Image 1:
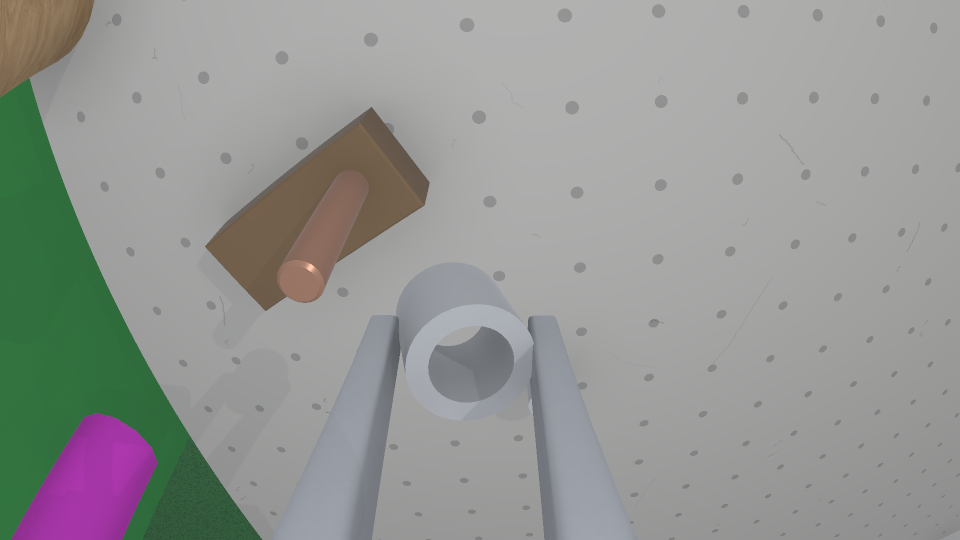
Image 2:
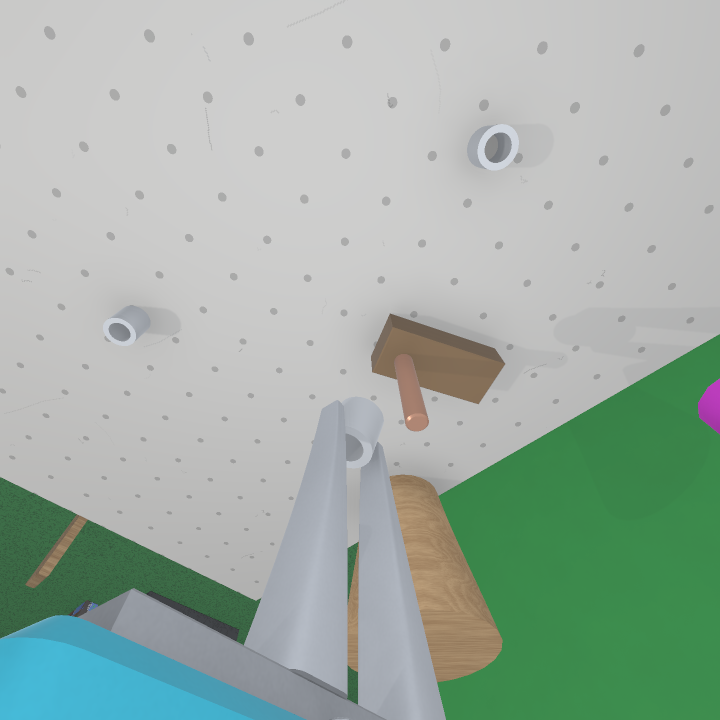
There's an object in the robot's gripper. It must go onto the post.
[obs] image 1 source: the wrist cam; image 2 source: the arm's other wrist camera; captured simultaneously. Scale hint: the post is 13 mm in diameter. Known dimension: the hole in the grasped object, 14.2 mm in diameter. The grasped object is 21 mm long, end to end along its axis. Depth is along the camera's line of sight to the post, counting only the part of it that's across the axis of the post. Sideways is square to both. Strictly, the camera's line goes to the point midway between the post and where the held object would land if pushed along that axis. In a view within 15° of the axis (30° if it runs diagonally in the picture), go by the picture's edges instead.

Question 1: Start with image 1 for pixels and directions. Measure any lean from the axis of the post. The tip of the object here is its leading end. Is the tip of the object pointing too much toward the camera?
No
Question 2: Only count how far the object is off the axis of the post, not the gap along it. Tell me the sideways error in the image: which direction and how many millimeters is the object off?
Right, 34.0 mm
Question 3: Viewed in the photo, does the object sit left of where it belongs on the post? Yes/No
No
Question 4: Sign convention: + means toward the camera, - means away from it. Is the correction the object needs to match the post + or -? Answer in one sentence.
The correction is -.
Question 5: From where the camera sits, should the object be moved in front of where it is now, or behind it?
behind
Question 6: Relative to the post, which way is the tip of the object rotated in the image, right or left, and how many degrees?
Left, 7 degrees
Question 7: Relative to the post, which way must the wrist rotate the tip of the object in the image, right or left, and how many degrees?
Right, 7 degrees
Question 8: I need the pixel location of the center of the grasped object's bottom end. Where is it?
(450, 313)
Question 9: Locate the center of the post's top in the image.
(299, 284)
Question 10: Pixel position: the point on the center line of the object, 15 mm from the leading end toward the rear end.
(464, 348)
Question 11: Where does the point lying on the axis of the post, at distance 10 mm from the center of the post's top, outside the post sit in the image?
(287, 306)
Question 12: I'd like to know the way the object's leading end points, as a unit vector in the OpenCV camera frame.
[-0.21, -0.32, 0.92]
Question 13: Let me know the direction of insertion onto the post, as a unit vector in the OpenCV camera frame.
[0.00, -0.52, 0.86]
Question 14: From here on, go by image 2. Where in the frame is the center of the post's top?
(417, 423)
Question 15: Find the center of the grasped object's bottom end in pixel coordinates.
(360, 416)
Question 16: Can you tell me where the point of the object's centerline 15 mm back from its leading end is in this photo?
(350, 437)
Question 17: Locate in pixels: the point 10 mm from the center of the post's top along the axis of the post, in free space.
(420, 436)
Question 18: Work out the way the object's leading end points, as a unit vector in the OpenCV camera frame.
[0.29, -0.44, 0.85]
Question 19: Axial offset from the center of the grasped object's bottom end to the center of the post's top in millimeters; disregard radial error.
25.5 mm
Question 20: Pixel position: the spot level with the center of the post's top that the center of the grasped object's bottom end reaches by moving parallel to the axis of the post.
(359, 383)
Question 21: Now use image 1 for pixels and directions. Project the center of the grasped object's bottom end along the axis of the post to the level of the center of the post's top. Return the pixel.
(455, 250)
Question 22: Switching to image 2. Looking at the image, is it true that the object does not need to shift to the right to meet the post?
No
